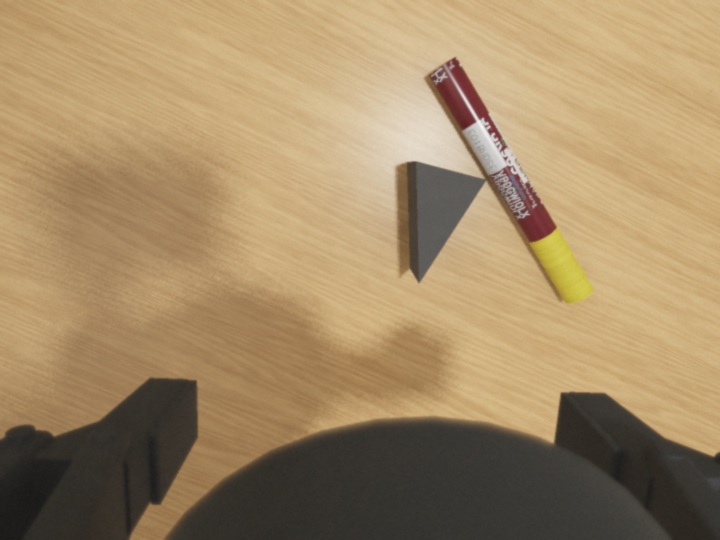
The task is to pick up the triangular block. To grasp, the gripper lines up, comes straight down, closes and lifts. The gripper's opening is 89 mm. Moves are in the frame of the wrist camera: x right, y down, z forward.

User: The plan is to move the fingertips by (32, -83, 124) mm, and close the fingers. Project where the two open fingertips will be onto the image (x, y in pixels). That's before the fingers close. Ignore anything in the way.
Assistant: (344, 170) and (523, 178)

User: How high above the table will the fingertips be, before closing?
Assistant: 18 mm

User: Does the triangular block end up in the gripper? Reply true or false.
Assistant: true

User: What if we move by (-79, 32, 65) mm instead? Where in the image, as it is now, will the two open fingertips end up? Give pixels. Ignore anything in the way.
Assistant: (42, 447) and (280, 454)
